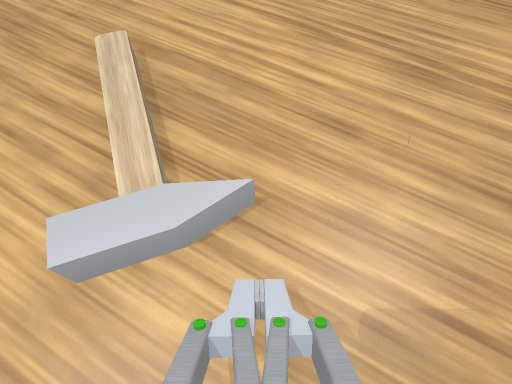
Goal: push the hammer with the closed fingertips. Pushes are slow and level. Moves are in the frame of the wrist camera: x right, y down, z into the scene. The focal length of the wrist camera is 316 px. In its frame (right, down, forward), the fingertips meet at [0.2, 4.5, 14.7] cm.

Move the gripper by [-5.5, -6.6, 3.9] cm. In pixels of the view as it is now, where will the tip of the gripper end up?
[165, 156]

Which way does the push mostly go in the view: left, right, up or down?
up

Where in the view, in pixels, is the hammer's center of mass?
[142, 213]

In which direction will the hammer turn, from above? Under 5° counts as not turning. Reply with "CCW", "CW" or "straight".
CCW

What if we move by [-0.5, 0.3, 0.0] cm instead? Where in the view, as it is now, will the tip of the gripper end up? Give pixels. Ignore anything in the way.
[248, 294]

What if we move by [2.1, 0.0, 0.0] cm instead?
[305, 288]

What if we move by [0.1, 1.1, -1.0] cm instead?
[262, 322]
